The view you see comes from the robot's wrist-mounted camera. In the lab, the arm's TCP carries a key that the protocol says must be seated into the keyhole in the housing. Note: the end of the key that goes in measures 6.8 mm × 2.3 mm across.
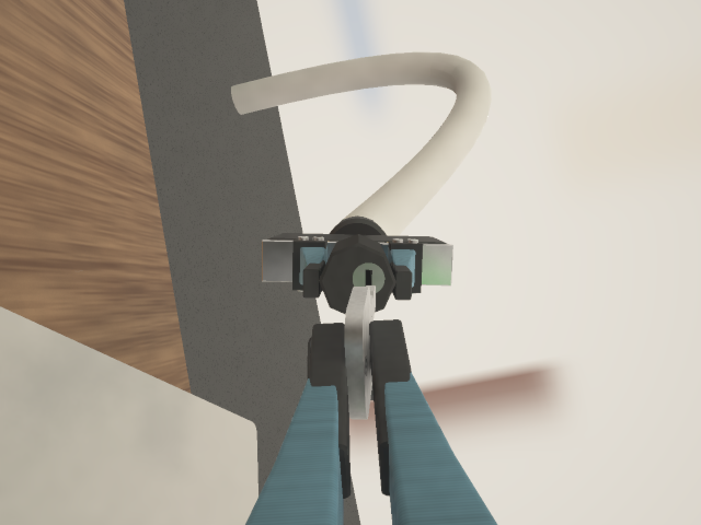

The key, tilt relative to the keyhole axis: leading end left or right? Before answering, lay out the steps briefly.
Leading end at (371, 290)
30 mm back along its center line: (363, 336)
If it were straight, that would be at (375, 315)
The difference has a component of 12.6 px left
At about 4.57 px/mm, that's 12.6 / 4.57 = 2.8 mm
Its tail end leans asin(2.8 / 30) = 5° that way, so its leading end points right
So: right
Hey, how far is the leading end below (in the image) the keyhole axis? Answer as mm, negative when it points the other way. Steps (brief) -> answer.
Leading end at (371, 290), keyhole at (368, 278)
Gap along the axis ≈ 56.8 mm
Pushed straight in, it lands at (367, 265)
Its miss has a component of 13.8 px toward the top of the picture
Scale that way ≈ 2.5 px/mm
Offset = 13.8 / 2.5 = 5.5 mm
So: -5.5
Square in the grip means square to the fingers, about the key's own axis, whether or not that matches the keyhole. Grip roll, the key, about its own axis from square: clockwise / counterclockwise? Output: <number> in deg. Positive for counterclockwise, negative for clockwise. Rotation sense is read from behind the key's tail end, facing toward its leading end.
0
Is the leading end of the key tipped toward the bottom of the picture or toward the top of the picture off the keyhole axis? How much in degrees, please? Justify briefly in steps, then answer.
Leading end at (371, 290)
30 mm back along its center line: (363, 336)
If it were straight, that would be at (375, 315)
The difference has a component of 21.8 px toward the bottom of the picture
At about 4.46 px/mm, that's 21.8 / 4.46 = 4.9 mm
Its tail end leans asin(4.9 / 30) = 9° that way, so its leading end points toward the top of the picture
So: 9° up
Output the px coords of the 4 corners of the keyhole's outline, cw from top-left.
(365, 269), (372, 269), (371, 287), (365, 287)
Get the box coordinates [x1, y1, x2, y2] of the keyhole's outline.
[365, 269, 372, 287]
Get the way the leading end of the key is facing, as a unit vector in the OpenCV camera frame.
[0.08, -0.28, 0.96]
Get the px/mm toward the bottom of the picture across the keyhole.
2.5
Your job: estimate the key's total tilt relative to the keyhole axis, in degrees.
11
